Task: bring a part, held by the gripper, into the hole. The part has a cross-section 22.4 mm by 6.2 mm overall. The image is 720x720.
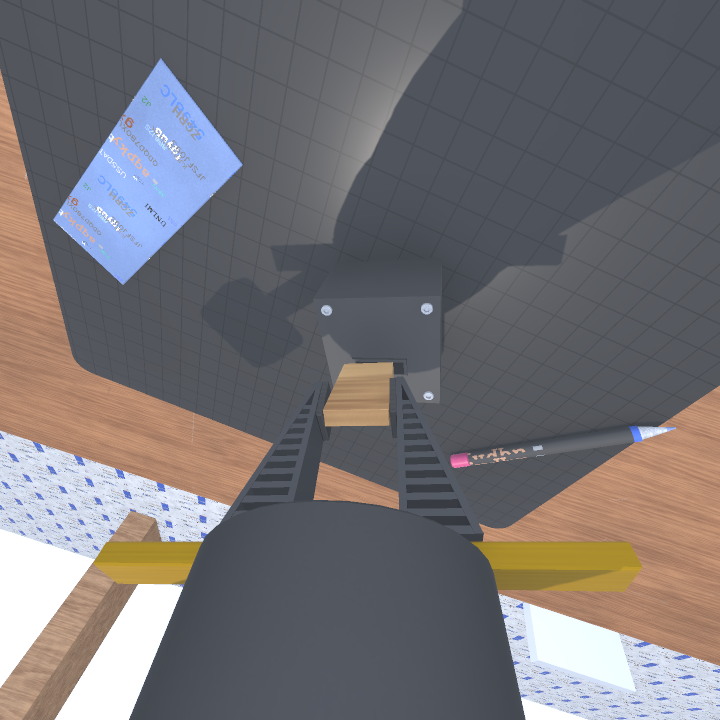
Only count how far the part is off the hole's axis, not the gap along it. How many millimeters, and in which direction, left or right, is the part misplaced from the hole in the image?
4.7 mm, left

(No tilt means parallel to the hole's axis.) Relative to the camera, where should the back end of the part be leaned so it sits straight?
Away from the camera

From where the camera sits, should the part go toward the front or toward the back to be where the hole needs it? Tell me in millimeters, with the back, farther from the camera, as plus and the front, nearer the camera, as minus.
+5.2 mm

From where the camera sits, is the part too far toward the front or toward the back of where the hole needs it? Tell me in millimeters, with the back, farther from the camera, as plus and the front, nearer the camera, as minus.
-5.2 mm

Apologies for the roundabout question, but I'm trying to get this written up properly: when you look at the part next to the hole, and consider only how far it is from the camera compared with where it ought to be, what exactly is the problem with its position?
It's too close to the camera
